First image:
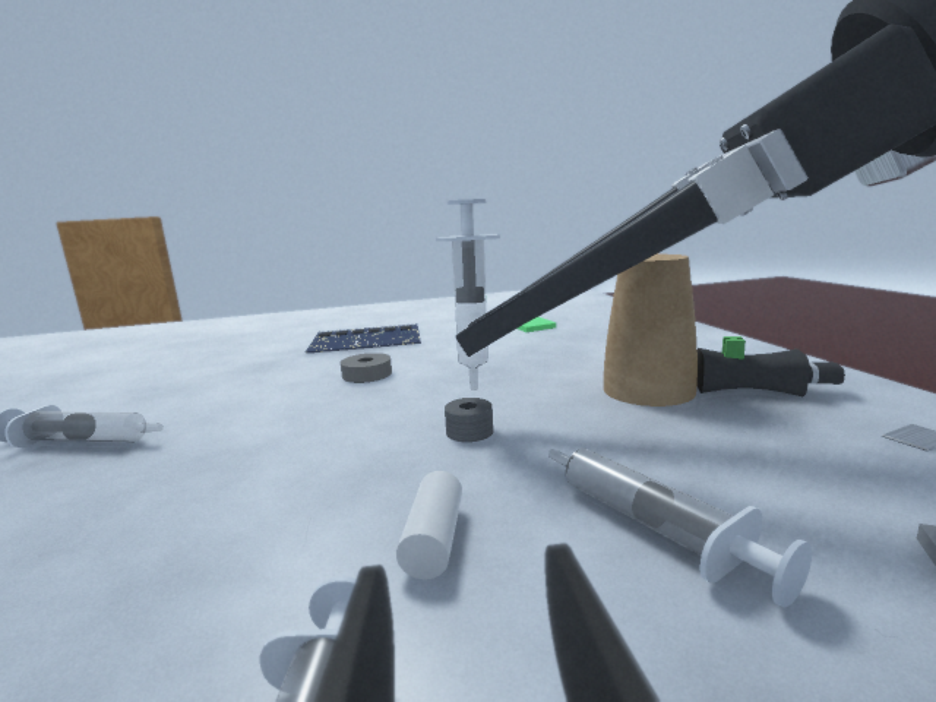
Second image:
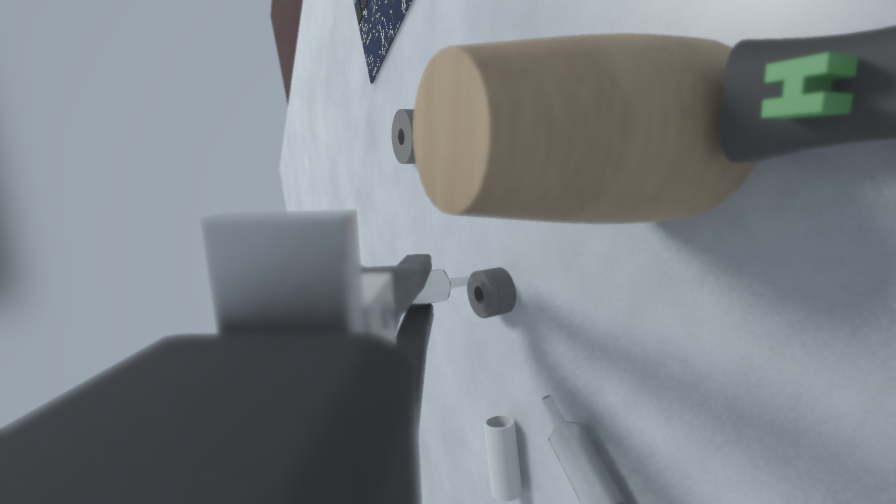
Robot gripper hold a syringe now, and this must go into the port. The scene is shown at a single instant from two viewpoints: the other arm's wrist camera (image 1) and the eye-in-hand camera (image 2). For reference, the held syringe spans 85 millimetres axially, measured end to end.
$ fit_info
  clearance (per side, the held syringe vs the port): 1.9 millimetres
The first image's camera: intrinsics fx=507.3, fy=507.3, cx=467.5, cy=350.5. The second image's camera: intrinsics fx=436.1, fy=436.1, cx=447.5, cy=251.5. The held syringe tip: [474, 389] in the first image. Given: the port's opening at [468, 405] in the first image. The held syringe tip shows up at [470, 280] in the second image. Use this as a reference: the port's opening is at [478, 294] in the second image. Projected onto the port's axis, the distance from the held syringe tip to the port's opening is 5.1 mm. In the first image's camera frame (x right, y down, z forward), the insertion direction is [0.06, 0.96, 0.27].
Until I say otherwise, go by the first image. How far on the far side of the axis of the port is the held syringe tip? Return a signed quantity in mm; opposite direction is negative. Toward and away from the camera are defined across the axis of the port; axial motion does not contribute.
+7.4
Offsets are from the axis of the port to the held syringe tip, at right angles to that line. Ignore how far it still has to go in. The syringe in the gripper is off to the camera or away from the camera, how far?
Away from the camera, 7.4 mm.
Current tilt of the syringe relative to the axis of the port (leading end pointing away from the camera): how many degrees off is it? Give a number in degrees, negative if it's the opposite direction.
-1.0
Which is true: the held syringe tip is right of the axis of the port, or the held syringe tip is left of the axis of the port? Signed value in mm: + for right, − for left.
+3.2
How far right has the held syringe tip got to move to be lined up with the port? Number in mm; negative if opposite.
-3.2
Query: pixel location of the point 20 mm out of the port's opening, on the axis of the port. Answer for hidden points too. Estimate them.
[465, 364]
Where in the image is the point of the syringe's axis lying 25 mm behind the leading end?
[472, 337]
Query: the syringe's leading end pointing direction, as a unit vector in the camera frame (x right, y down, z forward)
[0.04, 0.97, 0.25]
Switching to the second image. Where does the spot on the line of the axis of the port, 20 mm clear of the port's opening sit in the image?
[440, 302]
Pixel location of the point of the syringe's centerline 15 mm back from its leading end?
[440, 285]
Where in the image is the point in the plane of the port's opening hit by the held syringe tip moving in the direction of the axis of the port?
[479, 278]
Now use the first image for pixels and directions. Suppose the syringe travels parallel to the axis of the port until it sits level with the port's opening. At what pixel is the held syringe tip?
[474, 399]
